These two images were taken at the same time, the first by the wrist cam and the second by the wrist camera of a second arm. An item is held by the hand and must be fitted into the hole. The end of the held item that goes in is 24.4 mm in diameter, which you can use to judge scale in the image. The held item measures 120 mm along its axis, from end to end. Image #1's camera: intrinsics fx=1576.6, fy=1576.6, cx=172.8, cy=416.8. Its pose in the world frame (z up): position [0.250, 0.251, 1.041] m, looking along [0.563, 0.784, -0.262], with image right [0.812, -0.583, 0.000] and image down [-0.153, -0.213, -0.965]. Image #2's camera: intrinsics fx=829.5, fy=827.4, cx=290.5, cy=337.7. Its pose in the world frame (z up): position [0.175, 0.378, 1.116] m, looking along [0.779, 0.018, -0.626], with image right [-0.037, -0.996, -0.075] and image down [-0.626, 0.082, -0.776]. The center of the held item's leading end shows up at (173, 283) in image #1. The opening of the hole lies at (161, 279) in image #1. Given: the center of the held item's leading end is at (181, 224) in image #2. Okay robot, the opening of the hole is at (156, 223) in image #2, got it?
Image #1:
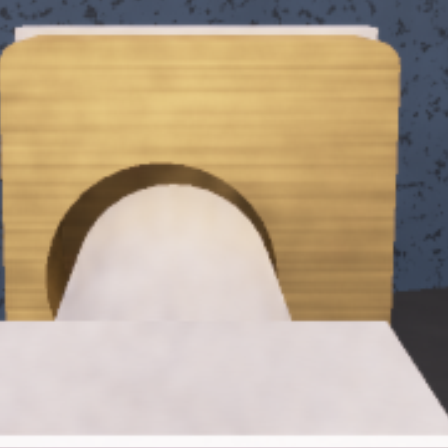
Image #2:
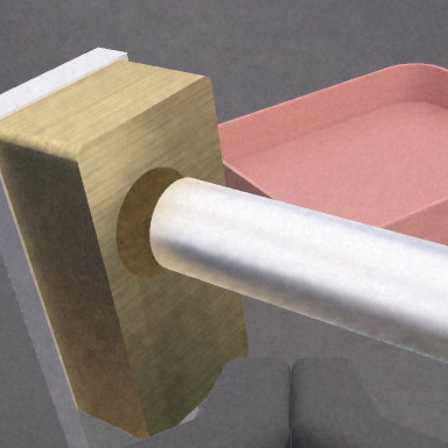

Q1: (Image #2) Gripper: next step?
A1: It's lined up and straight, so slide it straight in.
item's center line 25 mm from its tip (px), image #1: (173, 324)
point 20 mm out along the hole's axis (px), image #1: (160, 310)
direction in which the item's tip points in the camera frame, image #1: [0.00, -0.26, 0.97]
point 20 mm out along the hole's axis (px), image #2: (216, 241)
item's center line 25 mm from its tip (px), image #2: (260, 247)
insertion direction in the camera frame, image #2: [-0.83, -0.30, 0.47]
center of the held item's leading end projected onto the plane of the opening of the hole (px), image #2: (159, 217)
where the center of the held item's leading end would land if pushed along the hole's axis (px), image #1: (173, 272)
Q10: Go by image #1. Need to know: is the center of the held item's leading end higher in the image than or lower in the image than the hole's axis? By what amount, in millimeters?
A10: higher, 0.9 mm
